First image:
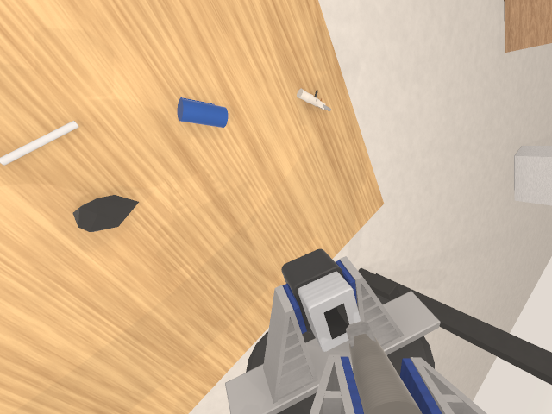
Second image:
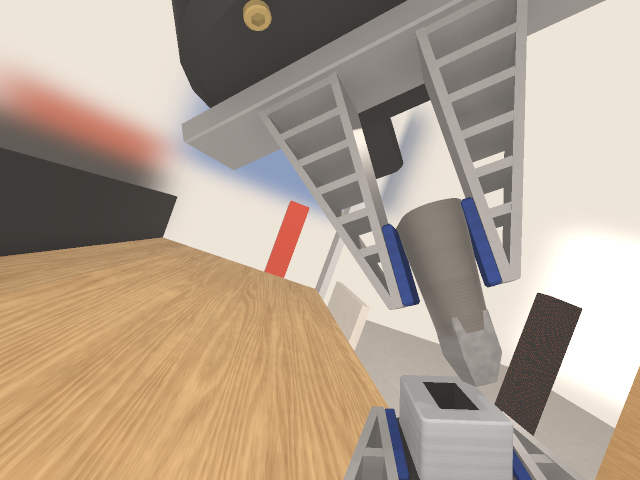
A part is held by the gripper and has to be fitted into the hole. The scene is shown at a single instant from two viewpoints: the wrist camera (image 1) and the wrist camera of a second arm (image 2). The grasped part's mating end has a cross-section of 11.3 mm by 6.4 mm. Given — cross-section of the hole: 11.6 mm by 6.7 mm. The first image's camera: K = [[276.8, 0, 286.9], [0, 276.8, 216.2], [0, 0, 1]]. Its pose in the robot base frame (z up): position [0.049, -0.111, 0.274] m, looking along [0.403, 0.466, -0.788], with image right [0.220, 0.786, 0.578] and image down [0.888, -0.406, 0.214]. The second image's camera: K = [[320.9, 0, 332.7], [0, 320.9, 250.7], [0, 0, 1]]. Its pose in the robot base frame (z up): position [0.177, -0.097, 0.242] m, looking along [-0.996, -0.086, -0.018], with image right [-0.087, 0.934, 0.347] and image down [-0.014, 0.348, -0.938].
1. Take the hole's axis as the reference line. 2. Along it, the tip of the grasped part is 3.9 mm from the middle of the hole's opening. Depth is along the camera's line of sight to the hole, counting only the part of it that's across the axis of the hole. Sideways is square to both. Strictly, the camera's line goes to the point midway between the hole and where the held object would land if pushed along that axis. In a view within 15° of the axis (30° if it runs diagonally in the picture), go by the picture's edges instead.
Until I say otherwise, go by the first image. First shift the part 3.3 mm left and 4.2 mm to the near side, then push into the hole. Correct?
Not yet. Tilt the part's tail end 11.1° right and 16.1° to the far side, pivoting on its tip. Then make that move, and guide it straight in.

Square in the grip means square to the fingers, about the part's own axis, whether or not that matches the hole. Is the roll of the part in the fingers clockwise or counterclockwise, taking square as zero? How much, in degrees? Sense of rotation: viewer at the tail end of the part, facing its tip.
21.0° counterclockwise
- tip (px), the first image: [358, 331]
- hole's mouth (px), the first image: [337, 321]
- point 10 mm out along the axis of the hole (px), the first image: [354, 346]
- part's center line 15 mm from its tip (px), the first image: [372, 369]
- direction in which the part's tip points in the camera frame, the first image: [0.02, -0.22, 0.97]
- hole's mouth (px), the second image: [448, 394]
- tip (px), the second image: [478, 381]
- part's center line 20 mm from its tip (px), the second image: [444, 273]
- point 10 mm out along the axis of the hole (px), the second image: [449, 341]
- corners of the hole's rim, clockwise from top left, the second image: [422, 381], [455, 382], [479, 410], [439, 408]
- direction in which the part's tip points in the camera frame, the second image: [0.22, 0.95, -0.23]
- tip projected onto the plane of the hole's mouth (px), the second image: [478, 403]
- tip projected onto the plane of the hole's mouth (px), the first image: [351, 323]

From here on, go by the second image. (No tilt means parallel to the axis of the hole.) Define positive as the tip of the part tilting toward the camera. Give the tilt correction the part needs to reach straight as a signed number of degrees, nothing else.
-6.6
